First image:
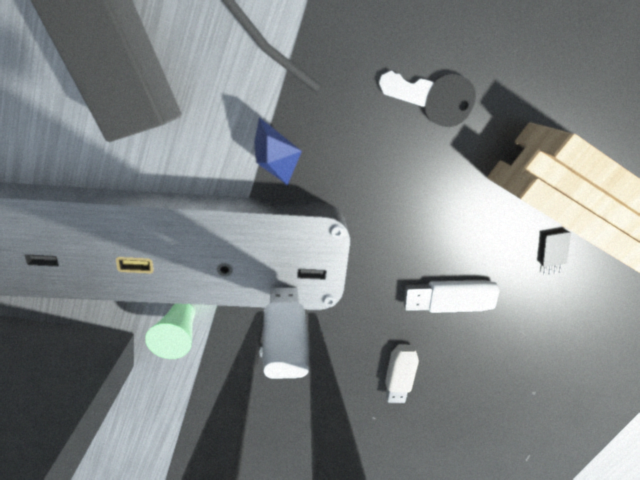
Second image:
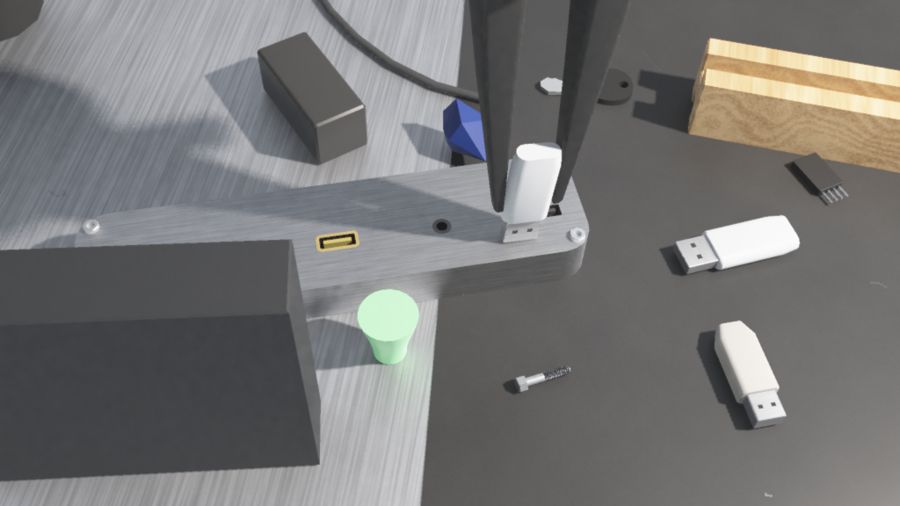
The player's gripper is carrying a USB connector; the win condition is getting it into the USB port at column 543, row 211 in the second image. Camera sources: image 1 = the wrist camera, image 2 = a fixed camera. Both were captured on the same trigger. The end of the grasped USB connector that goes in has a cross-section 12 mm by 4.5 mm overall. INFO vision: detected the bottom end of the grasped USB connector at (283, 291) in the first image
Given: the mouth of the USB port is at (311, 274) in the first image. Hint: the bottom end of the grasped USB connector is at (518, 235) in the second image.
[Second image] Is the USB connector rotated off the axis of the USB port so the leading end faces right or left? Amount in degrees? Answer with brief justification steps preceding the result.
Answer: Leading end at (518, 235)
30 mm back along its center line: (531, 180)
If it were straight, that would be at (525, 179)
The difference has a component of 6.2 px right
At about 3.11 px/mm, that's 6.2 / 3.11 = 2.0 mm
Its rear end leans asin(2.0 / 30) = 4° that way, so its leading end points left
Final answer: Left, 4 degrees

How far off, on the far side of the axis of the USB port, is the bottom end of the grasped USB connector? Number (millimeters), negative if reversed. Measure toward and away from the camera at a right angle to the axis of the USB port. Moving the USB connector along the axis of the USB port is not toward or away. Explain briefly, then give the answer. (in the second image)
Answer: The second image: leading end at (518, 235), USB port at (543, 211)
The first image: leading end at (283, 291), USB port at (311, 274)
Let g be the gap along the axis, d the offset away from the second image's camera, and s the offset to the right in the second image
s ≈ -7.4 mm
In the second image it looks -9.6 mm out along the axis: 0.63 g + 0.77 d + 0.01 s = -9.6
In the first image it looks 7.1 mm out along the axis: 0.52 g - 0.76 d + 0.39 s = 7.1
Solving: g = 0.5 mm, d = -12.8 mm
Final answer: -12.8
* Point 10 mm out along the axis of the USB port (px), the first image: (312, 287)
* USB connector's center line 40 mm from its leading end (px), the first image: (286, 361)
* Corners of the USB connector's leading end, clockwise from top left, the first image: (270, 287), (297, 287), (297, 296), (269, 296)
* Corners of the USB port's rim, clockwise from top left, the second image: (524, 208), (558, 203), (562, 214), (527, 219)
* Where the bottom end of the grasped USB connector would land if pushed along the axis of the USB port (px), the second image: (518, 236)
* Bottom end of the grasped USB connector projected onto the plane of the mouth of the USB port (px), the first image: (284, 291)

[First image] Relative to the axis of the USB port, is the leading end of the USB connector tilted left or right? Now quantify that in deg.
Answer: Left, 4 degrees

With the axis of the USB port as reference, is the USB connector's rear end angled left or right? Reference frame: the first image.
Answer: Right
